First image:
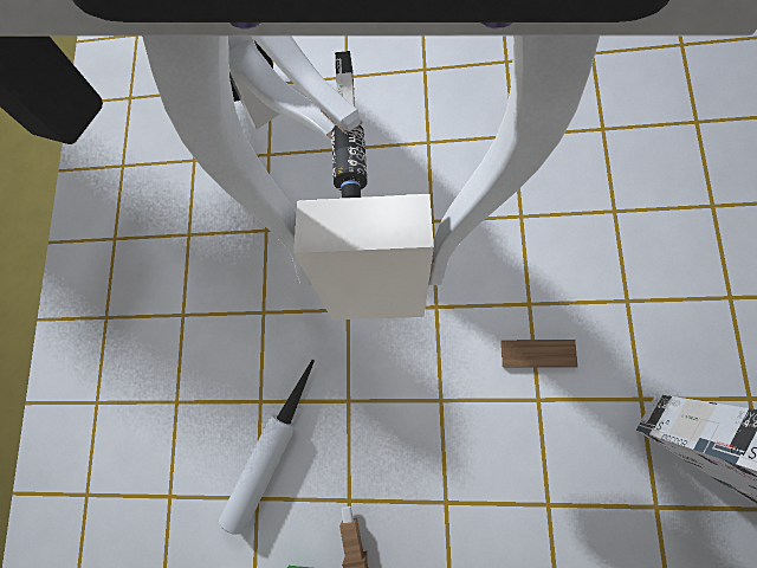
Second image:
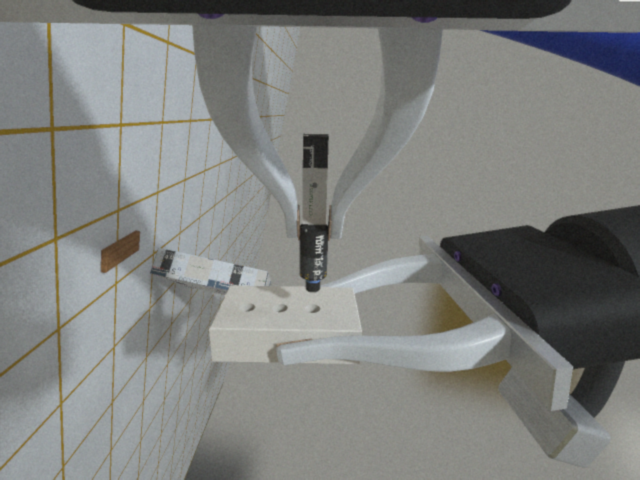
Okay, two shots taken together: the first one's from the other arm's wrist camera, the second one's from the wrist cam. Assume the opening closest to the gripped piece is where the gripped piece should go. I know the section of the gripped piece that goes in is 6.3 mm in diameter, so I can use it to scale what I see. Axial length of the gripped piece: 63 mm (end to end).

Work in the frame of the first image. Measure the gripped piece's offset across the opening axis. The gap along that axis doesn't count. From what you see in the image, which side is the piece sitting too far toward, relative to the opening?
The left

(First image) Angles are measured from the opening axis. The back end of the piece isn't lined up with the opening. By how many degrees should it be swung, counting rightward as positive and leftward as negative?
+3°
